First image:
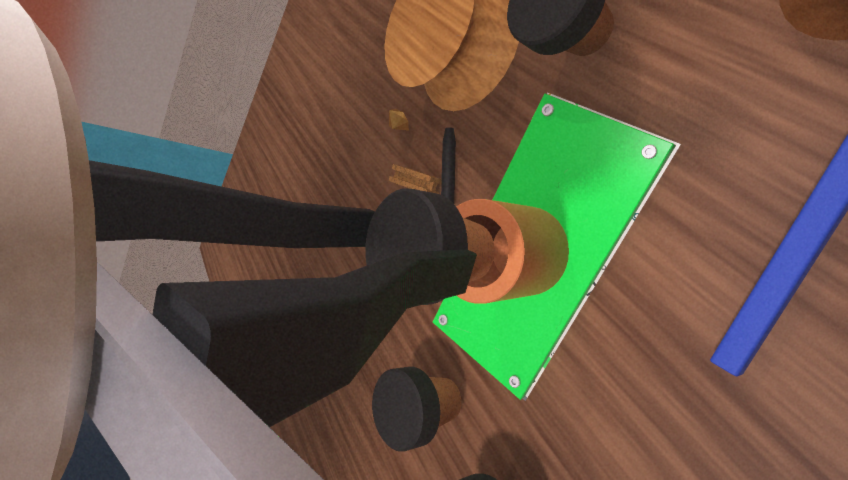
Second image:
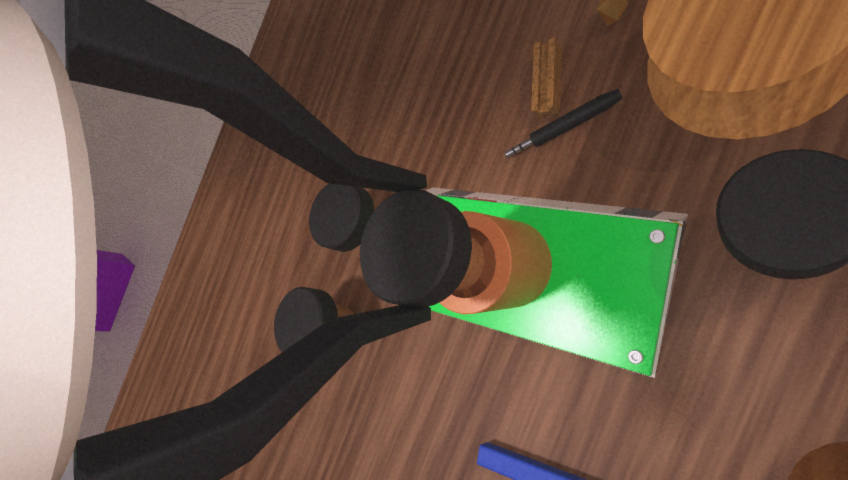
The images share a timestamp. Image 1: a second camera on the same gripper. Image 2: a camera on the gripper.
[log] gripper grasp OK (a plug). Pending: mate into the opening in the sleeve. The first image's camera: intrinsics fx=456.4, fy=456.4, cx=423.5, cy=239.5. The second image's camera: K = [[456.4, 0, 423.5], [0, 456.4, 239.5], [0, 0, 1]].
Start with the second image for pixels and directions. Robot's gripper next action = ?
Tilt the plug's tail end 8 degrees toward the bottom of the picture, pivoting on its leading end. Then slide it straight in.
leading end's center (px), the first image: [471, 251]
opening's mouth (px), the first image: [476, 251]
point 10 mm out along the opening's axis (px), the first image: [459, 251]
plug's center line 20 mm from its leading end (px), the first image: [430, 248]
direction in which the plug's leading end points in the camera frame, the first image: [0.73, 0.07, 0.68]
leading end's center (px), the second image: [459, 262]
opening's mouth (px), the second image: [463, 262]
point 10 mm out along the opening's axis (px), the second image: [448, 261]
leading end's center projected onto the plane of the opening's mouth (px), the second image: [463, 262]
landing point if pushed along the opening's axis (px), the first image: [475, 251]
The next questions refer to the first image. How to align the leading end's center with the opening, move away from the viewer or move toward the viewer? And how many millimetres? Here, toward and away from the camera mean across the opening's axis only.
toward, 0.1 mm
